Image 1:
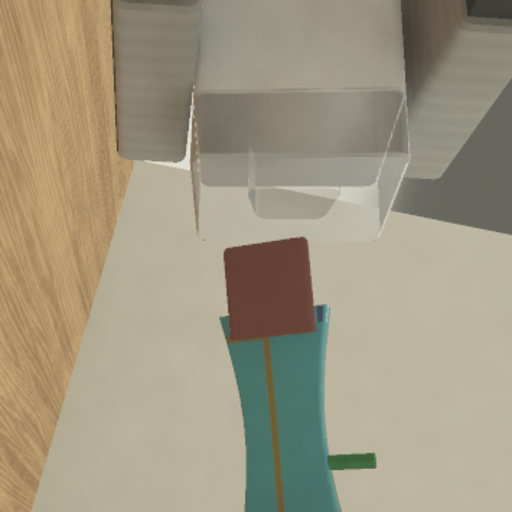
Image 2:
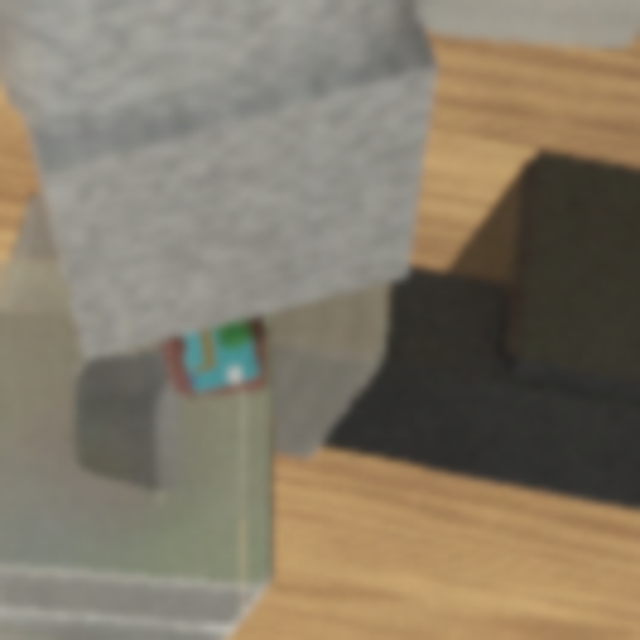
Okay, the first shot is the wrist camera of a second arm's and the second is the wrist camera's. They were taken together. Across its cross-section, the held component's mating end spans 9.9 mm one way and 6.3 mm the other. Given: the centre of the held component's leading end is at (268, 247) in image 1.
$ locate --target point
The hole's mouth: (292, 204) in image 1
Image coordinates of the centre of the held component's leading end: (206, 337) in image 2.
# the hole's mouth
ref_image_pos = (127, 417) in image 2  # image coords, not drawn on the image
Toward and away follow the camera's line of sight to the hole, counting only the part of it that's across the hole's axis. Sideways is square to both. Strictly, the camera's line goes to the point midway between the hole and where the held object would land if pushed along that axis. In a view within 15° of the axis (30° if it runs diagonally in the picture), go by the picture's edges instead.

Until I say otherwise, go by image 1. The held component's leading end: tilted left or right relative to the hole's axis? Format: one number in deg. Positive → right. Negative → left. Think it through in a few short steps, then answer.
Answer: Leading end at (268, 247)
20 mm back along its center line: (283, 416)
If it were straight, that would be at (266, 411)
The difference has a component of 16.8 px right
At about 8.98 px/mm, that's 16.8 / 8.98 = 1.9 mm
Its rear end leans asin(1.9 / 20) = 5° that way, so its leading end points left
Answer: -5
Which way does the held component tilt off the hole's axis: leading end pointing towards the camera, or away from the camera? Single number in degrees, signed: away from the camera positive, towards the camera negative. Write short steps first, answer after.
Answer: If it were straight, the held component would be seen about 63° from end-on
It's seen about 78° from end-on
Its rear end leans 78 - 63 = 15° away from the camera, so its leading end points towards the camera
Answer: -15
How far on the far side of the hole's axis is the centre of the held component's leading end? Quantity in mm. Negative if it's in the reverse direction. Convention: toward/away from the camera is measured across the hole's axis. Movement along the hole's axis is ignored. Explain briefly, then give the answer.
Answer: Image 1: leading end at (268, 247), hole at (292, 204)
Image 2: leading end at (206, 337), hole at (127, 417)
Let g be the gap along the axis, d the offset away from image 1's camera, and s the offset to the right in image 1
s ≈ -2.8 mm
In image 1 it looks 4.9 mm out along the axis: 0.87 g + 0.5 d + 0.01 s = 4.9
In image 2 it looks 2.3 mm across the axis (right is positive): -0.89 d + 0.46 s = 2.3
Solving: g = 8.0 mm, d = -4.0 mm
Answer: -4.0
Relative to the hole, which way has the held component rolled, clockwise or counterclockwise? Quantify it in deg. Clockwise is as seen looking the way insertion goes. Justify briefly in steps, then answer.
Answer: Across its leading end, its midline runs from (231, 252) to (307, 241)
Matched to the hole, that would run from (229, 250) to (307, 243)
So it's rolled about 15° counterclockwise
Answer: 15° counterclockwise
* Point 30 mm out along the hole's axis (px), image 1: (292, 437)
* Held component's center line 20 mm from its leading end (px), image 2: (198, 230)
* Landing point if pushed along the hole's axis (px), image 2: (180, 384)
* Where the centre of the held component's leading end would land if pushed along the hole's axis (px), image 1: (269, 187)
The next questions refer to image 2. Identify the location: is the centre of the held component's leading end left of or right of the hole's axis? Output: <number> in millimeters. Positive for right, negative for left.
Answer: 2.3
